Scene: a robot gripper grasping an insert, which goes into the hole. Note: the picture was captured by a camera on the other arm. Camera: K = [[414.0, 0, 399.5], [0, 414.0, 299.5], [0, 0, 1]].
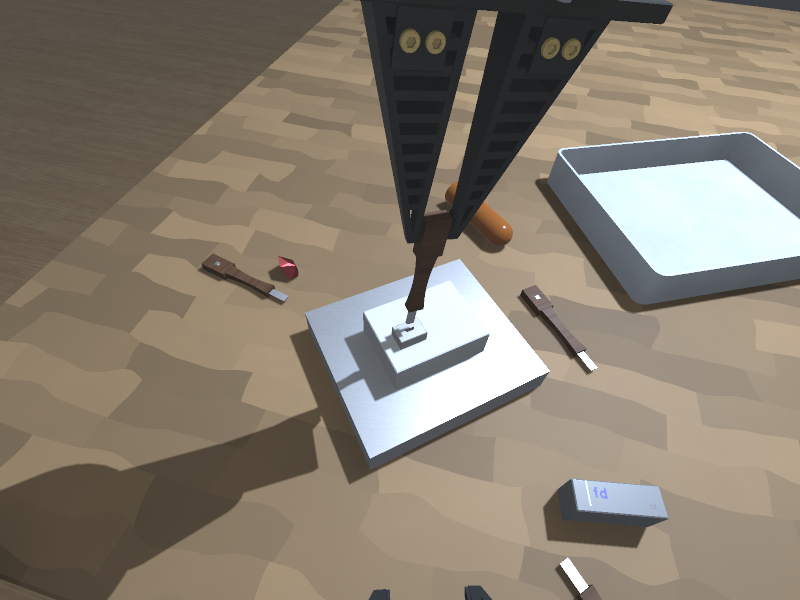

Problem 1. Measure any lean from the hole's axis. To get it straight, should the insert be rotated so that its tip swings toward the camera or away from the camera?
Away from the camera

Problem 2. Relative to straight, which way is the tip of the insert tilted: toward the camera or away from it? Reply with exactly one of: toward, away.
toward

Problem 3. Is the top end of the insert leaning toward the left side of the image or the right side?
Right side

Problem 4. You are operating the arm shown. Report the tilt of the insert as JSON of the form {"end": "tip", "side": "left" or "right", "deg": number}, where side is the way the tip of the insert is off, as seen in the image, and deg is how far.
{"end": "tip", "side": "left", "deg": 5}

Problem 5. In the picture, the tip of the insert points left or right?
left

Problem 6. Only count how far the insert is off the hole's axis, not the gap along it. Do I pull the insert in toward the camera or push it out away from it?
Pull it in toward the camera, 1.9 mm.

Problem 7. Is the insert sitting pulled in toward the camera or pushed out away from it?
Pushed out away from the camera, 1.9 mm.

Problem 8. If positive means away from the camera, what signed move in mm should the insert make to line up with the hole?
-1.9 mm
